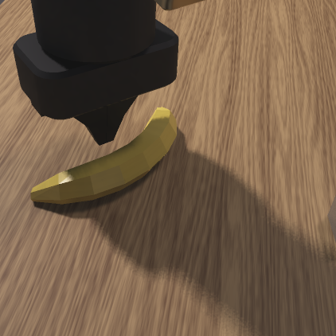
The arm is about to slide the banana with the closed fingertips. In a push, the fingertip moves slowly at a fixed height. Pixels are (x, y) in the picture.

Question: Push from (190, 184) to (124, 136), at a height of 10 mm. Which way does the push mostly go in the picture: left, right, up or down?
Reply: left

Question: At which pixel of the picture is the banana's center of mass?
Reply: (127, 156)

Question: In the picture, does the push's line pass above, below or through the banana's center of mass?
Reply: Above it

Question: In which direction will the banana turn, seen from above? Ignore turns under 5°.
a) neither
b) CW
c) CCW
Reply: c
